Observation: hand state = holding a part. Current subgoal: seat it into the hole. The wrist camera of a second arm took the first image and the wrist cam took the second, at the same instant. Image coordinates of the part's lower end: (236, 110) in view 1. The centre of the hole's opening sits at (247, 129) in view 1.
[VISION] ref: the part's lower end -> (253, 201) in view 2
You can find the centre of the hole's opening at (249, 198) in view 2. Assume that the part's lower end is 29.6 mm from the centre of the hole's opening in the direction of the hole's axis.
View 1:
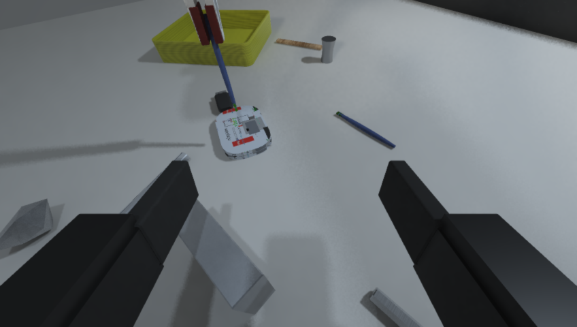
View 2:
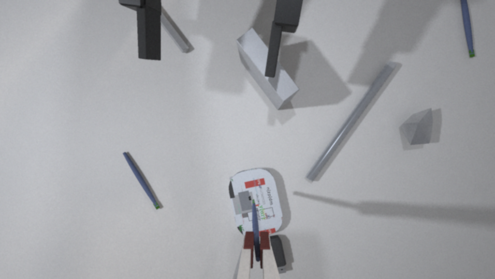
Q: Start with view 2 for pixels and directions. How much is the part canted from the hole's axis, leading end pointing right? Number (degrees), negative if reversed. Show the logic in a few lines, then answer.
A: Leading end at (253, 201)
50 mm back along its center line: (256, 234)
If it were straight, that would be at (252, 221)
The difference has a component of 3.9 px right
At about 1.41 px/mm, that's 3.9 / 1.41 = 2.8 mm
Its tail end leans asin(2.8 / 50) = 3° that way, so its leading end points left
Answer: -3
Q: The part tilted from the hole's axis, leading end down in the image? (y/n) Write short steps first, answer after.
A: Leading end at (253, 201)
50 mm back along its center line: (256, 234)
If it were straight, that would be at (252, 221)
The difference has a component of 13.9 px down in the image
At about 1.41 px/mm, that's 13.9 / 1.41 = 9.9 mm
Its tail end leans asin(9.9 / 50) = 11° that way, so its leading end points up in the image
Answer: No
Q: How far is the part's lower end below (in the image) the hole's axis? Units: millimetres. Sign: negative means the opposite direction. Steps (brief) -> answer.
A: Leading end at (253, 201), hole at (249, 198)
Gap along the axis ≈ 29.6 mm
Pushed straight in, it lands at (254, 193)
Its miss has a component of 5.1 px up in the image
Scale that way ≈ 0.93 px/mm
Offset = 5.1 / 0.93 = 5.5 mm
Answer: -5.5
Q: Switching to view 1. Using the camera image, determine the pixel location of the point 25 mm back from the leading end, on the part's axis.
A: (227, 83)
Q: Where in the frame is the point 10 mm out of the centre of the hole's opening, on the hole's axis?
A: (245, 122)
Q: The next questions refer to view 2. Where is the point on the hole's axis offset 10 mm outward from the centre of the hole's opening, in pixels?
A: (249, 200)
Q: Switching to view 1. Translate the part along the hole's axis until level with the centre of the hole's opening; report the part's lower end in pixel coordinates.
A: (243, 133)
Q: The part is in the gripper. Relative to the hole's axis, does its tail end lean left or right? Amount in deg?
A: 1° left
